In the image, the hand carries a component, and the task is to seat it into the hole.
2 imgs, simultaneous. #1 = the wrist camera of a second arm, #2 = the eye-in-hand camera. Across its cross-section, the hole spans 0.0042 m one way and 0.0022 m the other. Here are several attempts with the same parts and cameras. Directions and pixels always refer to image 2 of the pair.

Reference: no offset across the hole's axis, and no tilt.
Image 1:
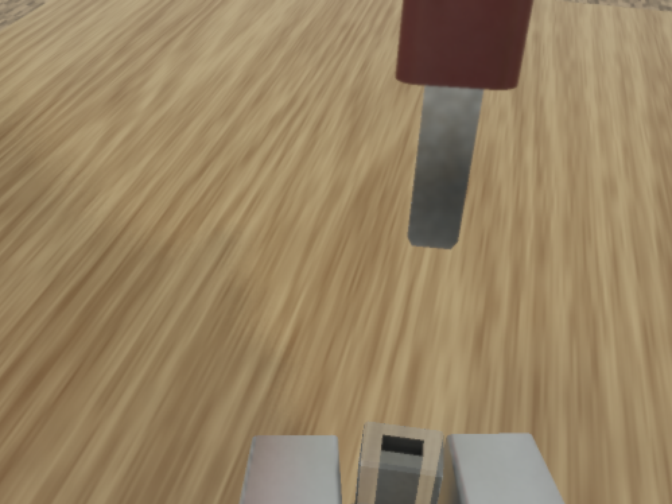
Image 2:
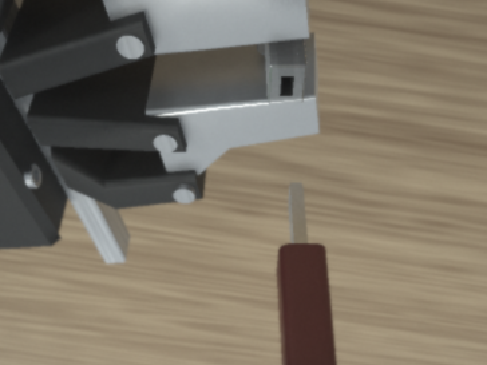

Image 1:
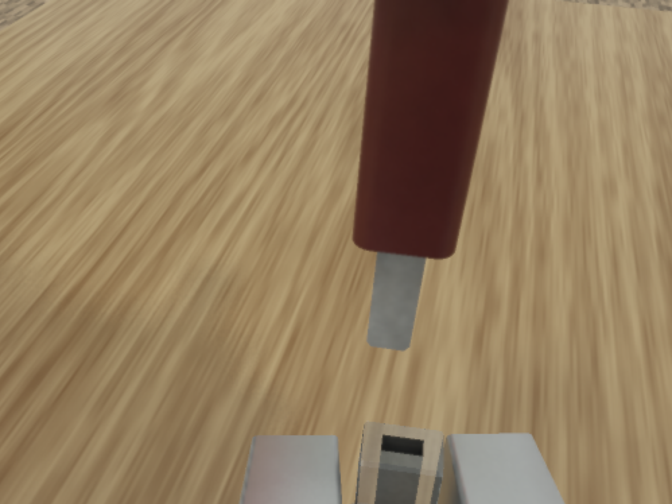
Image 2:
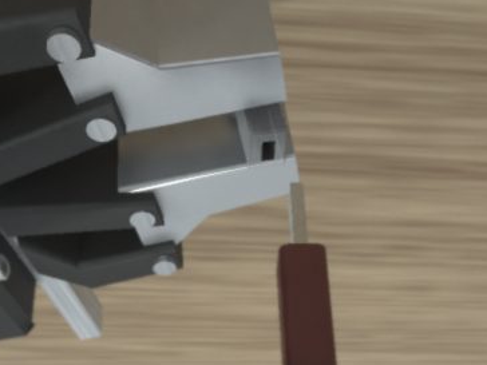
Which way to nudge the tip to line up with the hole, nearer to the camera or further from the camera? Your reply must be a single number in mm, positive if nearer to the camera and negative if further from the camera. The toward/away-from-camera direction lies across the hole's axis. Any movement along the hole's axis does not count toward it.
-2.0
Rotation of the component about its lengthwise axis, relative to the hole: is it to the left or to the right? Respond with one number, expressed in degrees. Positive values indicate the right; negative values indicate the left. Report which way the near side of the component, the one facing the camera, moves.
0
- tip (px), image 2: (295, 189)
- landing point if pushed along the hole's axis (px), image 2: (279, 138)
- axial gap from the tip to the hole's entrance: 11.4 mm

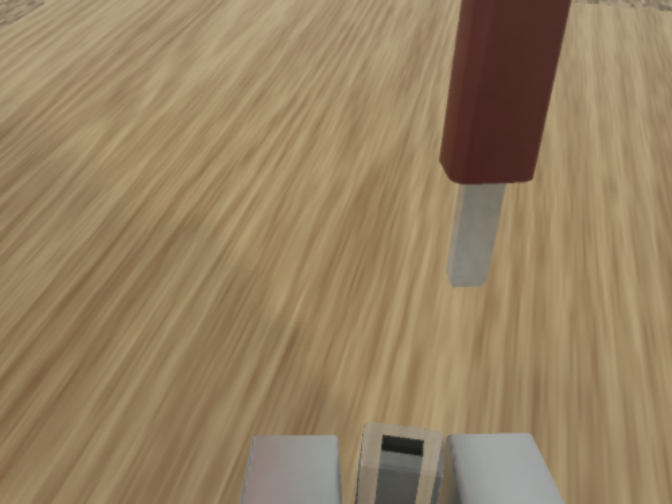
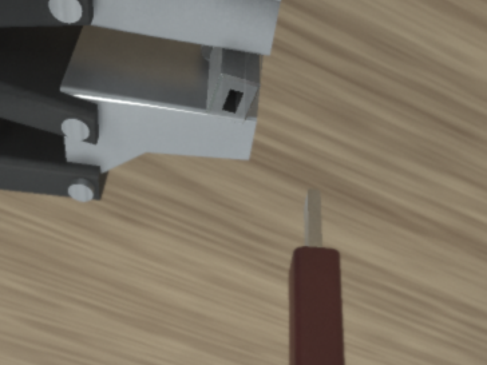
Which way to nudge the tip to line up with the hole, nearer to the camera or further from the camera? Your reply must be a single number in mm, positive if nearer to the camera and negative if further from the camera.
9.7
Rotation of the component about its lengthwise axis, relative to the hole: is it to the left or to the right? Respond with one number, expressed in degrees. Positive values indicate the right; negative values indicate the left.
-15
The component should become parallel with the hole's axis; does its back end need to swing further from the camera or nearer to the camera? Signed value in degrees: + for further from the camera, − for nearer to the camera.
1
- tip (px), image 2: (311, 195)
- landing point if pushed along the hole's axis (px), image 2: (308, 146)
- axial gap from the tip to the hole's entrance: 10.8 mm
